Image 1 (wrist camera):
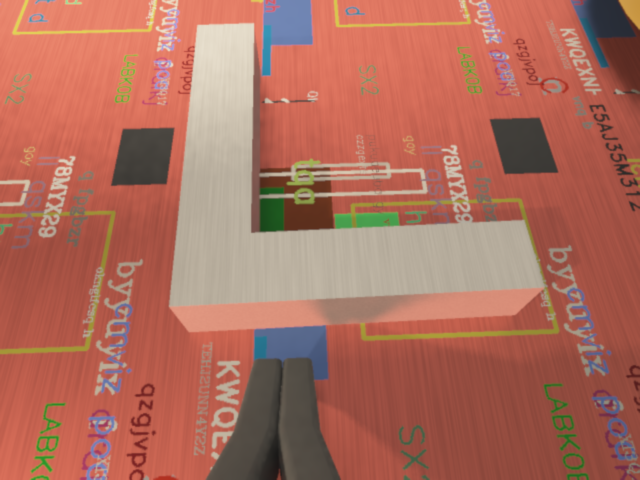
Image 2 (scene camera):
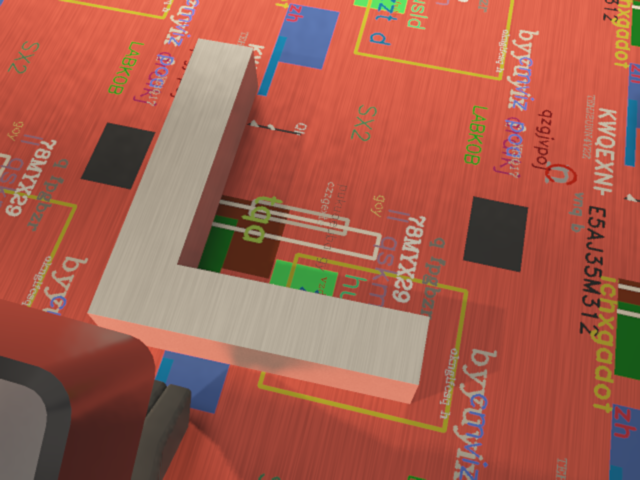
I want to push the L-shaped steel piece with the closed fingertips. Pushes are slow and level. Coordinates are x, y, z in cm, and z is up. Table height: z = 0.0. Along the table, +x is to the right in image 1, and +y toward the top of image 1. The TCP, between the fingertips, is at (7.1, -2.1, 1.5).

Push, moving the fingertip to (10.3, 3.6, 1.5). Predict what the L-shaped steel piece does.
It slides, and turns counterclockwise by about 20° (seen from above).
